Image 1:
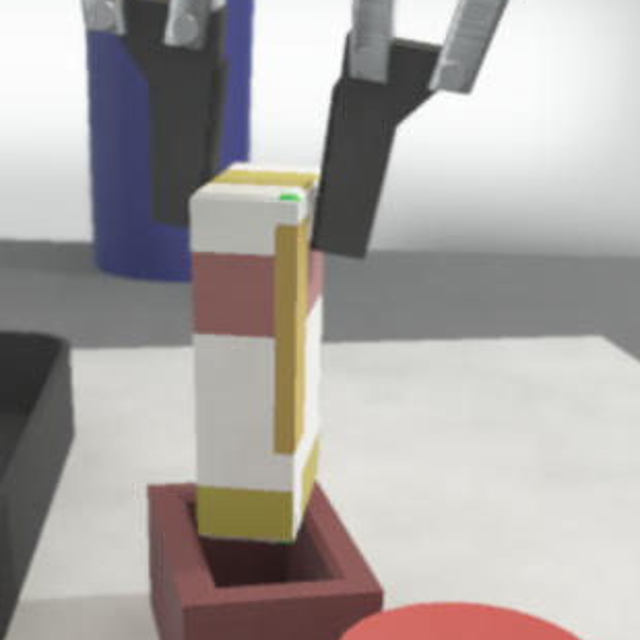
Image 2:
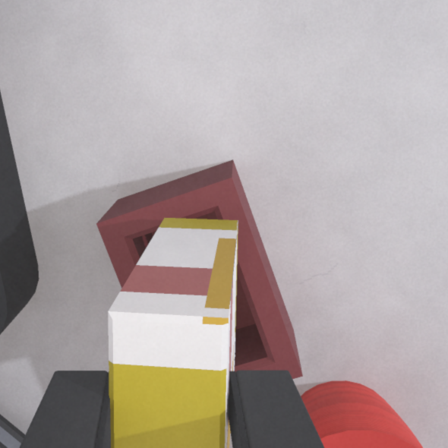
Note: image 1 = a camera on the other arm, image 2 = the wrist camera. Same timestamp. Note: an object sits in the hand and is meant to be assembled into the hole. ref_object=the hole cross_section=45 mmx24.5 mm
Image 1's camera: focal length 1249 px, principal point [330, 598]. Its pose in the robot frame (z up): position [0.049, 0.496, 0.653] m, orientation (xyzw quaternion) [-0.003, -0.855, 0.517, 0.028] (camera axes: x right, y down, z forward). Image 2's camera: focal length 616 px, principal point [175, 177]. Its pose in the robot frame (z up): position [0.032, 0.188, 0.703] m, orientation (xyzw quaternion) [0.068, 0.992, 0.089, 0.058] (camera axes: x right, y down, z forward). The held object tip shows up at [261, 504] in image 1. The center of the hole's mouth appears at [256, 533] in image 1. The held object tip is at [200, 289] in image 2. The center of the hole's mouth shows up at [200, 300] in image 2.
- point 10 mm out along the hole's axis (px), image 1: [257, 490]
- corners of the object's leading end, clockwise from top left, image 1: [237, 471], [313, 476], [289, 542], [203, 536]
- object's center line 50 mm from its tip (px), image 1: [262, 270]
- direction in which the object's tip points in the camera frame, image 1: [-0.03, 0.89, 0.45]
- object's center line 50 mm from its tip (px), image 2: [178, 380]
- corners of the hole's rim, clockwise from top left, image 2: [131, 240], [214, 212], [268, 359], [186, 383]
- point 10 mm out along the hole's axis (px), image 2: [197, 314]
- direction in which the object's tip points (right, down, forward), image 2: [0.12, -0.17, 0.98]
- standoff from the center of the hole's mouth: 5 mm
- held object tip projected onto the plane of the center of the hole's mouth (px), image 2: [201, 283]
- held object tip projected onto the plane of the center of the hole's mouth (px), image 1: [261, 524]

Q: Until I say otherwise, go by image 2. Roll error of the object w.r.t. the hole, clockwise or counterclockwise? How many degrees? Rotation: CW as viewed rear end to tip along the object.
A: clockwise, 21°

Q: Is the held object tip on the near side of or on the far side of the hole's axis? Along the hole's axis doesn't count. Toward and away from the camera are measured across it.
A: near side

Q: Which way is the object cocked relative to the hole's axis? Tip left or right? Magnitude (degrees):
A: right, 1°

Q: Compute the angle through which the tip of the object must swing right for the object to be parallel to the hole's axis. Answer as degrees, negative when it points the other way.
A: -1

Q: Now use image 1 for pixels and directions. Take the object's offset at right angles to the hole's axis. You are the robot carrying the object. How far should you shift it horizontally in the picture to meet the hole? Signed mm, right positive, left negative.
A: -1 mm

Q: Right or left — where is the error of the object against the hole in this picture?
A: Right
